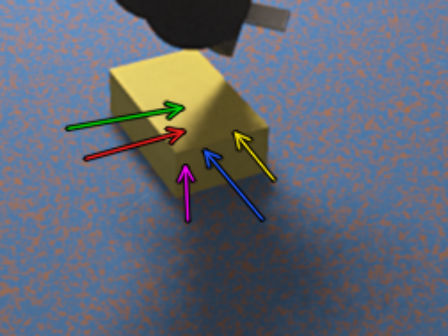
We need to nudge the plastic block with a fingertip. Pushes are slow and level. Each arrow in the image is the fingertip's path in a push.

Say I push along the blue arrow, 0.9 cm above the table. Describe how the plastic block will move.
It slides along with almost no turn.
